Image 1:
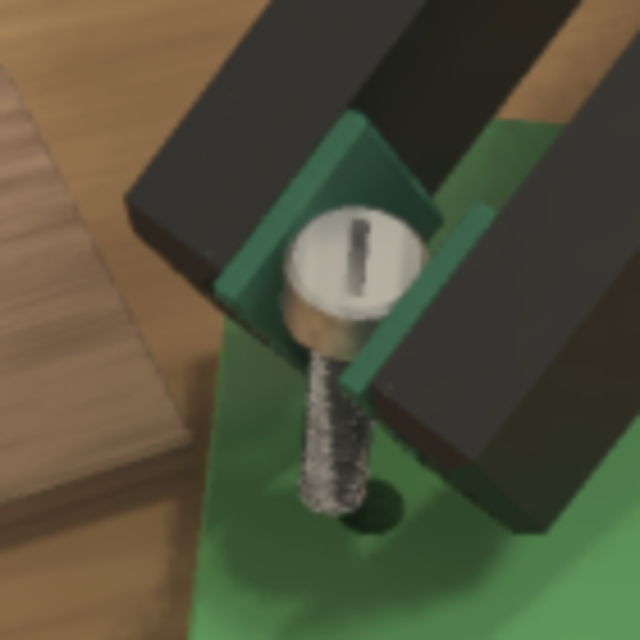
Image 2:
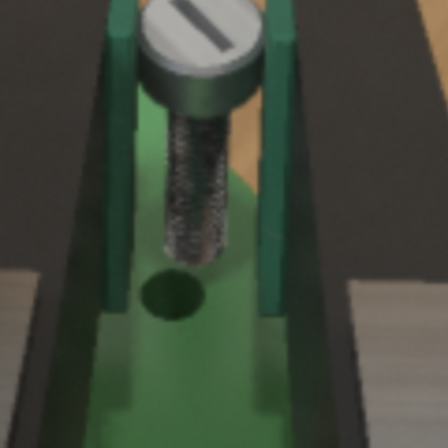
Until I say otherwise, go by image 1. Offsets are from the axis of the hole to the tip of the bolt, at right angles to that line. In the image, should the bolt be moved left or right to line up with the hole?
Right

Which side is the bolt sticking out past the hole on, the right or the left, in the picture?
left

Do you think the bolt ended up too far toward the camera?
Yes

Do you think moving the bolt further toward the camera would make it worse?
Yes

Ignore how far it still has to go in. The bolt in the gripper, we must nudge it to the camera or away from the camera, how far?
Away from the camera, 1.2 mm.
